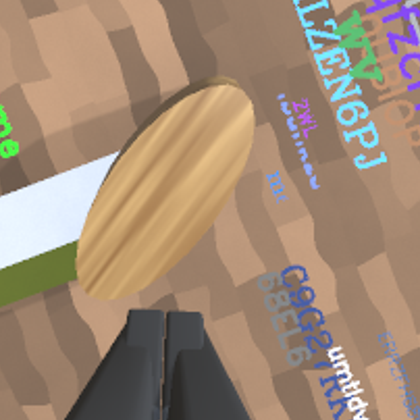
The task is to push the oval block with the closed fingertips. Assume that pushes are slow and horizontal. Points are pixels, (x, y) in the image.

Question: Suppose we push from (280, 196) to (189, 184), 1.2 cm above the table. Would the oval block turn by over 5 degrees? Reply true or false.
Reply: false
